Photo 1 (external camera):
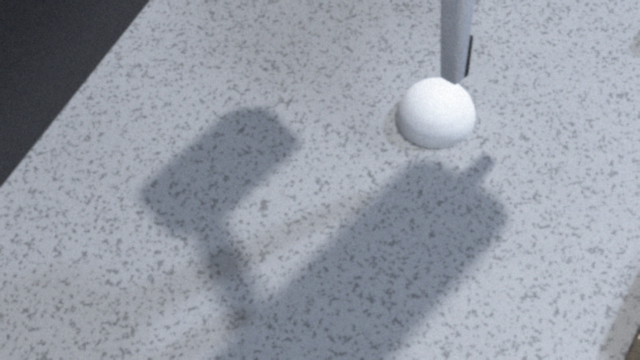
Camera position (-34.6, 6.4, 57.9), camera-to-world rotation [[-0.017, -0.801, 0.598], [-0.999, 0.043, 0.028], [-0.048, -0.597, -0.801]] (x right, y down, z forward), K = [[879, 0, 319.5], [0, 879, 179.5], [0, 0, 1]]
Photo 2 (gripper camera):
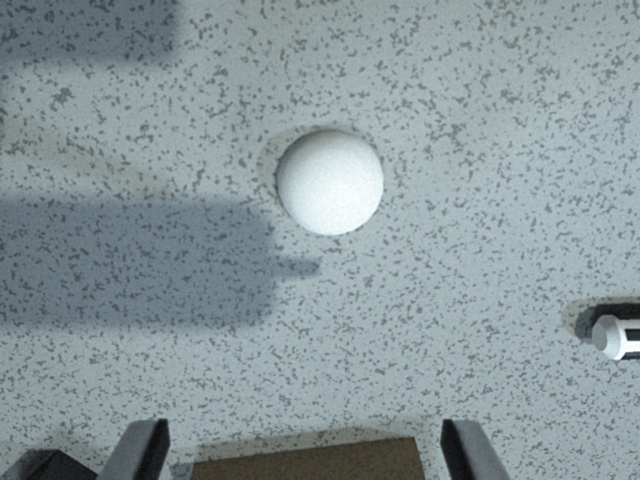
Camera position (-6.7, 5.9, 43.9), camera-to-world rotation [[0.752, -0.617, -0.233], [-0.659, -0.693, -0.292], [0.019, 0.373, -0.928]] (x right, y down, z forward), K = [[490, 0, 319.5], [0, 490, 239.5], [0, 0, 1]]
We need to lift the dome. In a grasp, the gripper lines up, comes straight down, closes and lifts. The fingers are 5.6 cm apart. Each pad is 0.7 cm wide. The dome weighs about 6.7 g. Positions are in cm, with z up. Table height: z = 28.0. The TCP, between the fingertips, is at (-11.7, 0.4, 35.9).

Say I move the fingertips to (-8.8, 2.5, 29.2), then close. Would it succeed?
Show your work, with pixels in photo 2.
Open fingertips: (242, 179) and (425, 181)
Their height above the table: 1.2 cm
Way in: clear.
The fingers overlap it by 0.5 cm from their tips.
They meet a corner or a slope.
That's too steep for friction to hold.
Answer: No

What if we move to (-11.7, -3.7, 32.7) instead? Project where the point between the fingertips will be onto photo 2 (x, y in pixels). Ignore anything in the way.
(399, 431)

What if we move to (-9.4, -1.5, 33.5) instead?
(426, 356)
